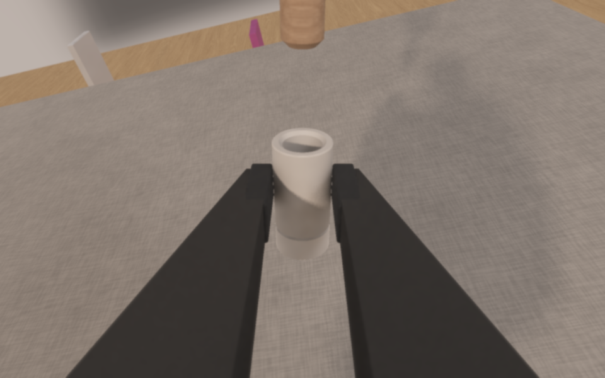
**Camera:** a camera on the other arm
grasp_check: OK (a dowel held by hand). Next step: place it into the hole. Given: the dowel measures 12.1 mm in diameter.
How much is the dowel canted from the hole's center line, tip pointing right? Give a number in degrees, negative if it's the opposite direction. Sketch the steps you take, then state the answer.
Tip at (302, 45)
10 mm back along its center line: (302, 7)
If it were straight, that would be at (302, 7)
The difference has a component of 0.1 px right
At about 3.77 px/mm, that's 0.1 / 3.77 = 0.0 mm
Its back end leans asin(0.0 / 10) = 0° that way
Final answer: 0

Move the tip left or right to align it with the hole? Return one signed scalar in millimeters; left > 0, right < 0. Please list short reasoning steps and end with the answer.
Tip at (302, 45), hole at (302, 141)
Gap along the axis ≈ 29.9 mm
Pushed straight in, it lands at (302, 141)
Its miss has a component of 0.1 px left
Scale that way ≈ 3.15 px/mm
Offset = 0.1 / 3.15 = 0.0 mm
Final answer: 0.0

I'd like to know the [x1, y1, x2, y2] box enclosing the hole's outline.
[282, 132, 322, 150]

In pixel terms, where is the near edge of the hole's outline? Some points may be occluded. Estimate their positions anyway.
(302, 150)

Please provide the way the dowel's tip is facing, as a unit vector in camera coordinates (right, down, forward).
[0.00, 0.83, 0.56]

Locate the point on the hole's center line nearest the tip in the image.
(302, 45)
